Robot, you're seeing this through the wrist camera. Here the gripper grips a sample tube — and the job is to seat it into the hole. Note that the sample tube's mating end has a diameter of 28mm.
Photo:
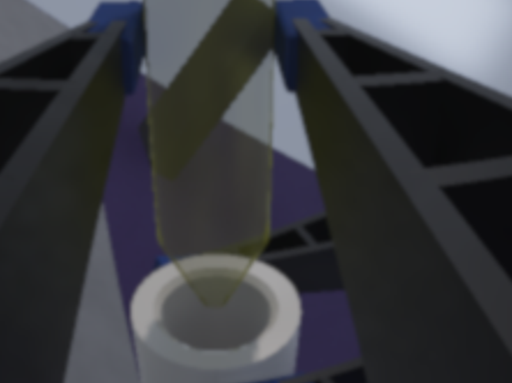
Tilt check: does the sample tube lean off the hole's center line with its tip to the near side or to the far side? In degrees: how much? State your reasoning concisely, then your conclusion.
If it were straight, the sample tube would be seen about 45° from end-on
It's seen about 45° from end-on
Its tail end leans 45 - 45 = 0°
Answer: 0°
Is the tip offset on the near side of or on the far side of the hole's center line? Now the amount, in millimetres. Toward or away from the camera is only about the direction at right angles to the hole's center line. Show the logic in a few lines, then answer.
Tip at (214, 299), hole at (215, 306)
Gap along the axis ≈ 0.2 mm
Pushed straight in, it lands at (214, 299)
Its miss has a component of 6.8 px to the far side
Scale that way ≈ 2.49 px/mm
Offset = 6.8 / 2.49 = 2.7 mm
Answer: 2.7 mm to the far side
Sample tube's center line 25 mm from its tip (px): (213, 232)
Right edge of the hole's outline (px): (271, 304)
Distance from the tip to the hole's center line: 2.8 mm
